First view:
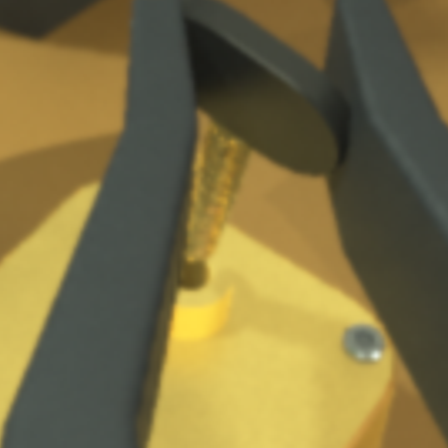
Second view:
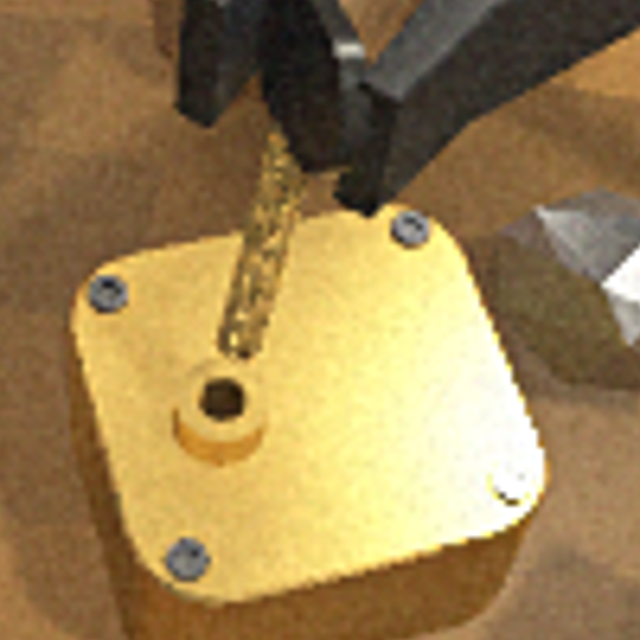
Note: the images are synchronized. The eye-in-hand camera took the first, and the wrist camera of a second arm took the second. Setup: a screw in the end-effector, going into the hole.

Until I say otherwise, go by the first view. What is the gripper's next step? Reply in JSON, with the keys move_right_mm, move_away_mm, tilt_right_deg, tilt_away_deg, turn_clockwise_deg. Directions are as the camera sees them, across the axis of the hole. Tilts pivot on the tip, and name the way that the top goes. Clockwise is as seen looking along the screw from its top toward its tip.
{"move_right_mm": -0.5, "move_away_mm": 2.2, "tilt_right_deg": -5, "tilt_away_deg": 16, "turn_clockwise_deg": 0}
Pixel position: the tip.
[195, 241]
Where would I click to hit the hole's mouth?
[188, 270]
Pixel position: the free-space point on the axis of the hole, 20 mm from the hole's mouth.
[200, 153]
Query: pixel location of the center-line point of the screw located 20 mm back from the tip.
[221, 164]
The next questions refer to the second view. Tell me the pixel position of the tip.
[237, 347]
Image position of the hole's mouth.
[222, 398]
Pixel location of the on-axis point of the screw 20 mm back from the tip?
[275, 207]
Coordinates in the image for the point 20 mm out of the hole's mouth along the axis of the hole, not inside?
[233, 304]
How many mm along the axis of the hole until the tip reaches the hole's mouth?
8.1 mm
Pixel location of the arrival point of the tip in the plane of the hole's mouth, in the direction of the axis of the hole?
[232, 384]
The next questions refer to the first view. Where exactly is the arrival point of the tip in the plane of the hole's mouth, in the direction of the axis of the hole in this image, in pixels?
[191, 286]
